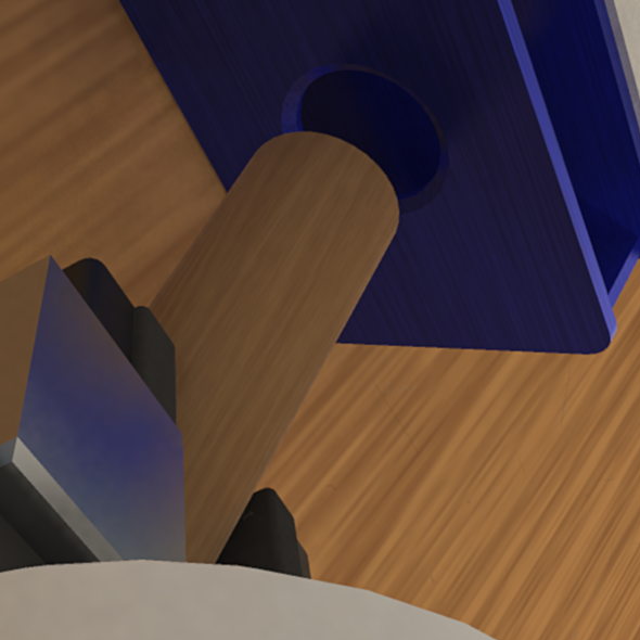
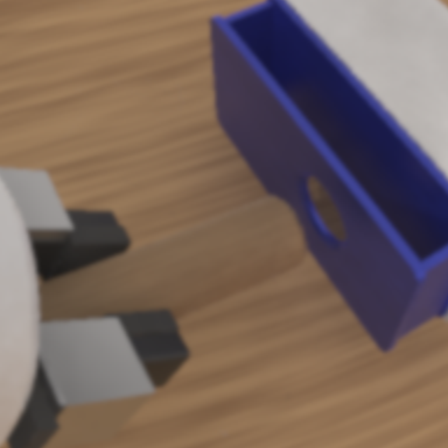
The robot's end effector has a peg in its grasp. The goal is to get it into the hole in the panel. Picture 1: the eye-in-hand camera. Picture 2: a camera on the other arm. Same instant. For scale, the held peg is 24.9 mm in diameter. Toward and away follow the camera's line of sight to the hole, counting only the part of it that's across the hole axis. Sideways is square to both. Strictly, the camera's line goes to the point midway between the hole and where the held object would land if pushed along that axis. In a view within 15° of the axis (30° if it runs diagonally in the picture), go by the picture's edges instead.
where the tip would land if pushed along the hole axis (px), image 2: x=321, y=212
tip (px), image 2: x=289, y=228
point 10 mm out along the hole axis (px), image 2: x=295, y=225
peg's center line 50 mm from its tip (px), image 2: x=146, y=288
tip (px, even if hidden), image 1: x=325, y=192
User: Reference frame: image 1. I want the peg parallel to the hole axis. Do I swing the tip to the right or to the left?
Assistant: right
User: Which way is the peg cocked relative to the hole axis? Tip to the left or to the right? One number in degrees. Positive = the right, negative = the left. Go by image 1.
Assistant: -3
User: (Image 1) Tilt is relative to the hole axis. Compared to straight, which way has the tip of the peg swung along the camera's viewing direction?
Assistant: Away from the camera
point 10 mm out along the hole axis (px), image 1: x=332, y=183
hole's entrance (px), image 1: x=361, y=144
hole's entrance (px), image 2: x=321, y=212
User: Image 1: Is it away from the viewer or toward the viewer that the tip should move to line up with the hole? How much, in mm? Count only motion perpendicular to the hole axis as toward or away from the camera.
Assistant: 0.0 mm
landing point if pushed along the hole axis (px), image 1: x=361, y=143
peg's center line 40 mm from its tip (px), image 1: x=212, y=375
